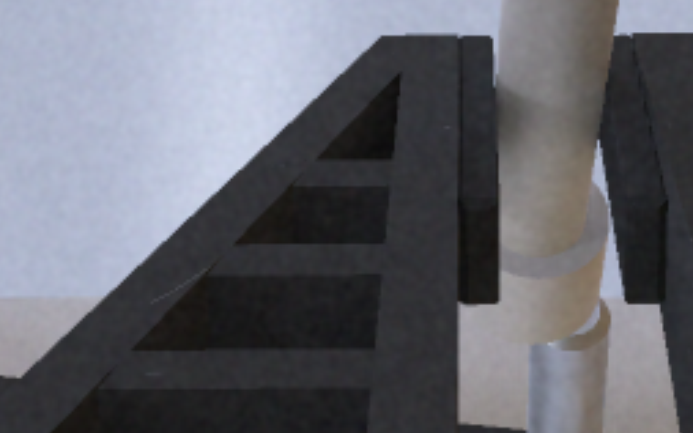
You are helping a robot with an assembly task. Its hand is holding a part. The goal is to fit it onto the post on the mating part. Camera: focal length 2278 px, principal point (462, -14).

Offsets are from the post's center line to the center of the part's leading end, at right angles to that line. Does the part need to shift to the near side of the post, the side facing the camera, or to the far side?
far
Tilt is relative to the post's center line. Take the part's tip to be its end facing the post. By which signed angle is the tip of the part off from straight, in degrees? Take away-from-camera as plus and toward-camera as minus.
+5°
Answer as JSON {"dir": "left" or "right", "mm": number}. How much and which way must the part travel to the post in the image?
{"dir": "right", "mm": 3.0}
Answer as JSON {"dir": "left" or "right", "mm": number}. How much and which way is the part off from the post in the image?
{"dir": "left", "mm": 3.0}
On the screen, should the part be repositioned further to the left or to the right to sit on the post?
It should be repositioned further to the right.
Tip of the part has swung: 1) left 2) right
1
